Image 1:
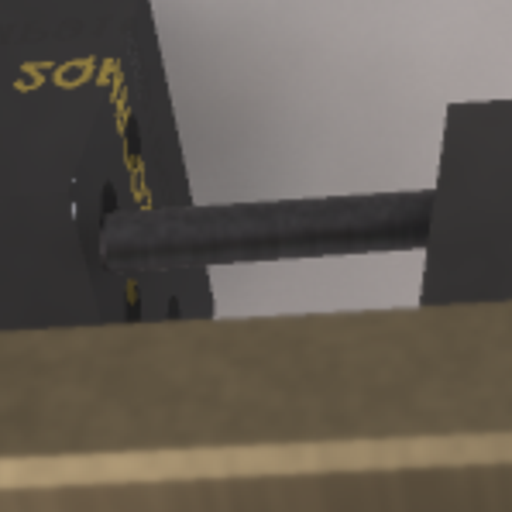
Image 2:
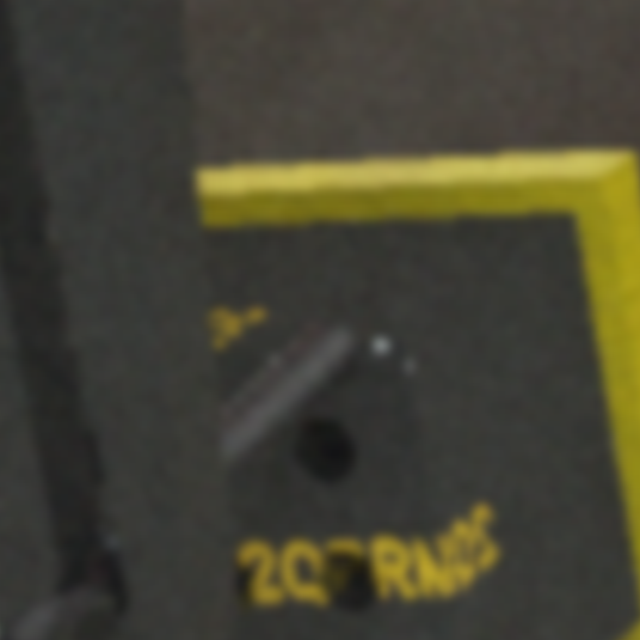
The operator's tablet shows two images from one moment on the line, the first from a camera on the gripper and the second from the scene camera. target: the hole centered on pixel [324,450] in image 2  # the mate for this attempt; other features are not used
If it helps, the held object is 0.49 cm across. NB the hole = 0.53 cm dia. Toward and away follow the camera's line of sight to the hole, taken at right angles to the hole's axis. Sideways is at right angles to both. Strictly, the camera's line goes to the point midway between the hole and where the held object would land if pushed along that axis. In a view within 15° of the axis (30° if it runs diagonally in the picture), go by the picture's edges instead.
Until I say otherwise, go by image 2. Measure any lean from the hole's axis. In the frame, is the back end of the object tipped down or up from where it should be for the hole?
down
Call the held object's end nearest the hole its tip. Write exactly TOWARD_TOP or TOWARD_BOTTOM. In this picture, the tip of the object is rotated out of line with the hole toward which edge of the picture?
TOWARD_TOP
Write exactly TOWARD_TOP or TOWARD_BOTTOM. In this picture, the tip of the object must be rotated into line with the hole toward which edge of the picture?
TOWARD_BOTTOM
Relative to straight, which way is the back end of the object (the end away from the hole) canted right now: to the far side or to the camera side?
Far side
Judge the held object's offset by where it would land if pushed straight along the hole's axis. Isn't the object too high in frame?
Yes
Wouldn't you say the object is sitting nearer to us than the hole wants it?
Yes
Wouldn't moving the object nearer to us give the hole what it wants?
No
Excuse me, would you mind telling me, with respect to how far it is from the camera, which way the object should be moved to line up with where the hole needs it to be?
Farther from the camera
